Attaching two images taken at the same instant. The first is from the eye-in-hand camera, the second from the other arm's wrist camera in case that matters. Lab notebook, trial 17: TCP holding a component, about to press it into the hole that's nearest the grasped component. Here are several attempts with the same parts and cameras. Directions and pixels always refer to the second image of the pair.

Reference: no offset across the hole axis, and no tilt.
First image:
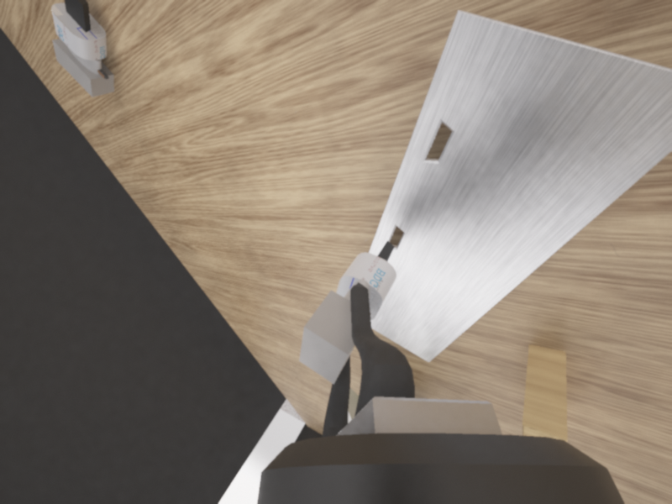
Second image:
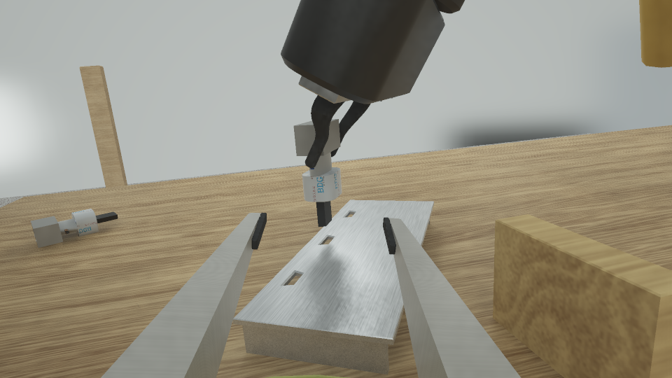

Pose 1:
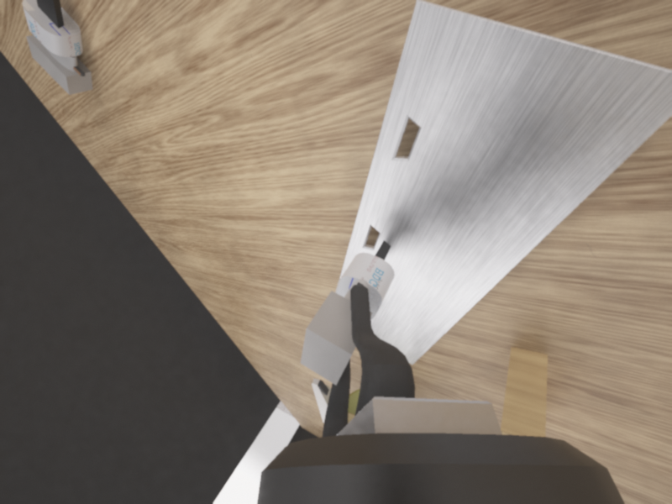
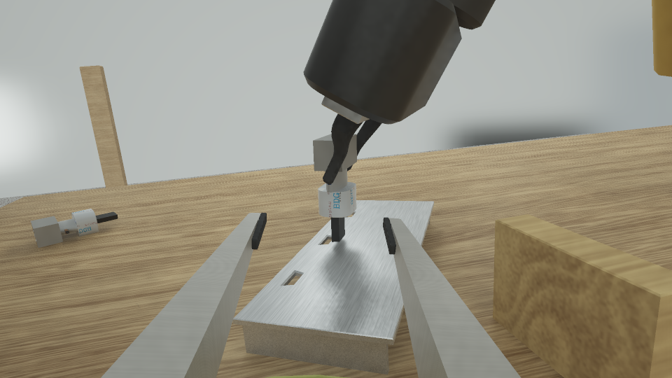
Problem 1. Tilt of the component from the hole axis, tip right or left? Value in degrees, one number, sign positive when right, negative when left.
-2
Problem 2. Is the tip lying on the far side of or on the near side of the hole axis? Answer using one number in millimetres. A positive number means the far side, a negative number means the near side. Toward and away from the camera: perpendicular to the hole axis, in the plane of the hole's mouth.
-5
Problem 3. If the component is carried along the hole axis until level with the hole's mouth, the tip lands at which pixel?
(339, 241)
